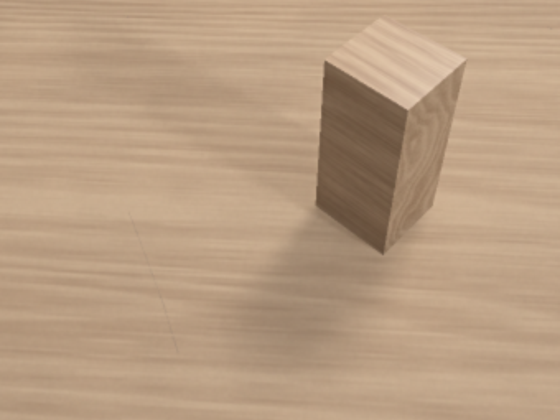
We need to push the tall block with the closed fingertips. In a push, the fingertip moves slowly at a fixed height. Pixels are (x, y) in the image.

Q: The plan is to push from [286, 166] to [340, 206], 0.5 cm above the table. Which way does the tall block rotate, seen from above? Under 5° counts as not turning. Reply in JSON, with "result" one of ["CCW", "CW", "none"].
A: {"result": "CCW"}
